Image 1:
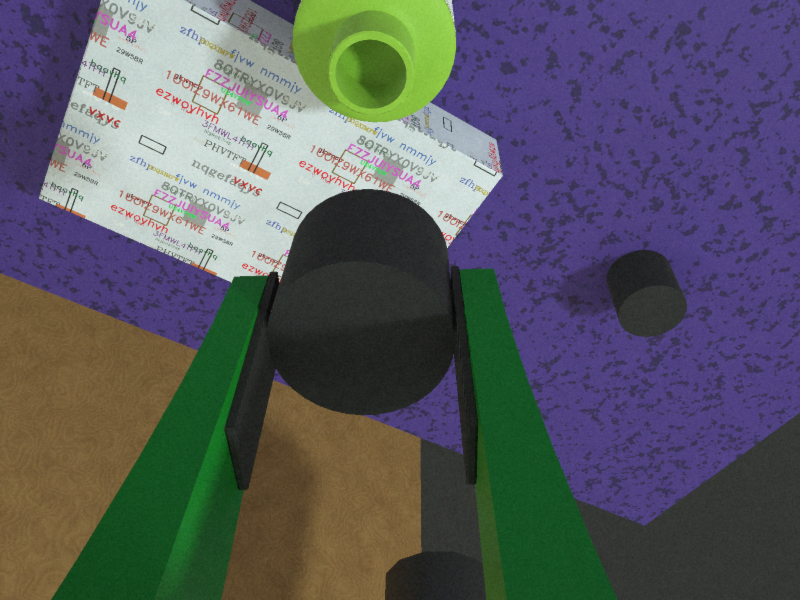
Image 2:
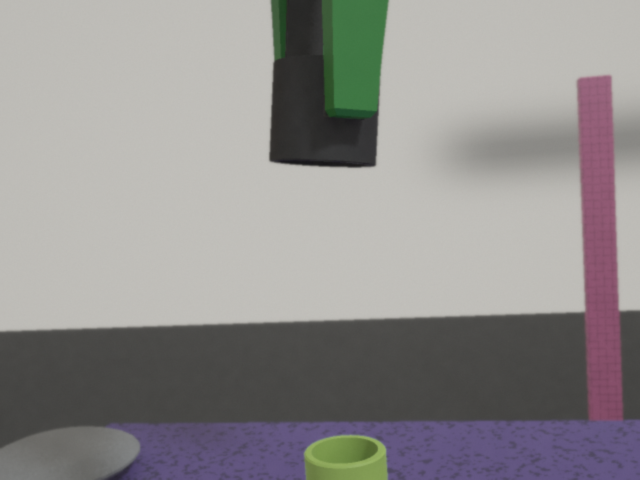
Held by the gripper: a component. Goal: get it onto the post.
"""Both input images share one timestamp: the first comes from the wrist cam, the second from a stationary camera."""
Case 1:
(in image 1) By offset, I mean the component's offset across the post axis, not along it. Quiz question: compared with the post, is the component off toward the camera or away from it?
Away from it
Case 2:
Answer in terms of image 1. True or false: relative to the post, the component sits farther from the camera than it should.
True
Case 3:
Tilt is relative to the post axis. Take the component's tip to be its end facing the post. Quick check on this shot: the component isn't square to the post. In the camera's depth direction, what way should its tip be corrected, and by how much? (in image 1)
Toward the camera, 7°
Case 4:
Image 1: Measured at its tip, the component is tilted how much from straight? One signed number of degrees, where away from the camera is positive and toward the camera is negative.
+7°
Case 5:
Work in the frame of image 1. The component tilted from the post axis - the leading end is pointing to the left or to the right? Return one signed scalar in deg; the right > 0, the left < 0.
1
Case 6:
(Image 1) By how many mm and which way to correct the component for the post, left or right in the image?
3.8 mm left
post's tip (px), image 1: (370, 75)
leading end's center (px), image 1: (369, 261)
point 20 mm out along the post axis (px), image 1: (367, 106)
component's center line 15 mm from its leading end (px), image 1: (365, 303)
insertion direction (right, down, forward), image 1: [0.02, -0.63, 0.77]
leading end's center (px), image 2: (322, 164)
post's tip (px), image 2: (344, 449)
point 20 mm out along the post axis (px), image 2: (340, 384)
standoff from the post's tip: 84.6 mm
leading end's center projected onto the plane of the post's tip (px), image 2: (342, 455)
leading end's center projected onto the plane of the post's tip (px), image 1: (384, 82)
